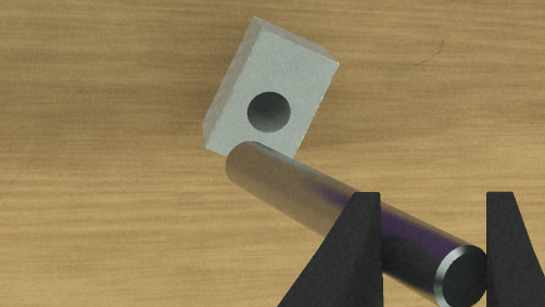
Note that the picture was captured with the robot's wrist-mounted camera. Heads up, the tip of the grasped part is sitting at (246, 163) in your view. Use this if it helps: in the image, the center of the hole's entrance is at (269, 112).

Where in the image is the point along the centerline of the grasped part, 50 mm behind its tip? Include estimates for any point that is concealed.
(352, 219)
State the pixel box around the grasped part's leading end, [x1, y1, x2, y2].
[227, 144, 265, 182]
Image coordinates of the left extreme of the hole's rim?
(247, 114)
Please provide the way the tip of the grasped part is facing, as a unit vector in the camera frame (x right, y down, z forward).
[-0.61, -0.13, 0.78]
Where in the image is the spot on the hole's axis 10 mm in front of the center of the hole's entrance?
(272, 121)
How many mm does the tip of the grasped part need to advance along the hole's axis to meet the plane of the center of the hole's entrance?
Unclear when looking along the axis: roughly 19 to 45 mm. A side view would settle it.
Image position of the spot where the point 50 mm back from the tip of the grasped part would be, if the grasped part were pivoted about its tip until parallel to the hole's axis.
(266, 241)
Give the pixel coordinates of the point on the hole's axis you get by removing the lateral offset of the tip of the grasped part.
(280, 140)
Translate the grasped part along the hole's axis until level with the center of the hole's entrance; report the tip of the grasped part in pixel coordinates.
(238, 132)
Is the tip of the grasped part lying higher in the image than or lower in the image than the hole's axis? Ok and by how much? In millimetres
Lower, 4.6 mm
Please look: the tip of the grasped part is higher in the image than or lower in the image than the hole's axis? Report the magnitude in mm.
Lower, 4.6 mm
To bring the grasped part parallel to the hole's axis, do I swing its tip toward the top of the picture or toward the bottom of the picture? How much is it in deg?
Up, 1°
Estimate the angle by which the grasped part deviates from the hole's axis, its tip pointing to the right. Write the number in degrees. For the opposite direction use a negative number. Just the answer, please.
-18
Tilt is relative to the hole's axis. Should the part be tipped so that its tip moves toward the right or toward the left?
Its tip should move toward the right.
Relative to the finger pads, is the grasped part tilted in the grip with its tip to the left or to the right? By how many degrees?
Left, 37°
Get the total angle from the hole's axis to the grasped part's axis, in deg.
19°
